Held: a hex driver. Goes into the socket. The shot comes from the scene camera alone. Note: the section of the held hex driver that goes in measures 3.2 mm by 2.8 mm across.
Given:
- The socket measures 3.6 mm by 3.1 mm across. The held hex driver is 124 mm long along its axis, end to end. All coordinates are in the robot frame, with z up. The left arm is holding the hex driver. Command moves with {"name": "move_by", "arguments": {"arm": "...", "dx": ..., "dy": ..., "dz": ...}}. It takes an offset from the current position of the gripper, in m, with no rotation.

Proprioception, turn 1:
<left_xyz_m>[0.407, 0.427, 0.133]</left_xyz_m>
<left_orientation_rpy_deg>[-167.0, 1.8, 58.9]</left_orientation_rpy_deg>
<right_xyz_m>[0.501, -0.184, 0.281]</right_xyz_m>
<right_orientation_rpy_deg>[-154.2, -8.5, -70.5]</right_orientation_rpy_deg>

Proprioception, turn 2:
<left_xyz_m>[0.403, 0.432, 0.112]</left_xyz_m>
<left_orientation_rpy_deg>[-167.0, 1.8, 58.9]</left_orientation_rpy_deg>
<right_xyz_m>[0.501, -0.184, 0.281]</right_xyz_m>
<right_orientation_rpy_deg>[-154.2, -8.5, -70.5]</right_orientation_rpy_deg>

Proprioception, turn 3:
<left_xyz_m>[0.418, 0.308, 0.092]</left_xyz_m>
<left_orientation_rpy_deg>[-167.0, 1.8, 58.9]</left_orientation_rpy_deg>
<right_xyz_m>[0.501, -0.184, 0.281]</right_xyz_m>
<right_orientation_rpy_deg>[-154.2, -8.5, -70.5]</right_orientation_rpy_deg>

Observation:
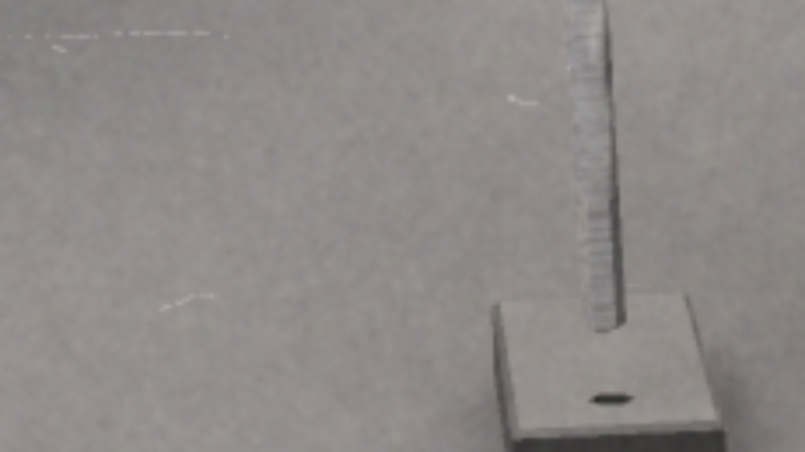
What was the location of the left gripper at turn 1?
[0.407, 0.427, 0.133]
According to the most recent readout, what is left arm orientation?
[-167.0, 1.8, 58.9]
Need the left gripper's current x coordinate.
0.418
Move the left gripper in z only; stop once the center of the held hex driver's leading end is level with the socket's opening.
{"name": "move_by", "arguments": {"arm": "left", "dx": 0.000, "dy": 0.000, "dz": -0.006}}
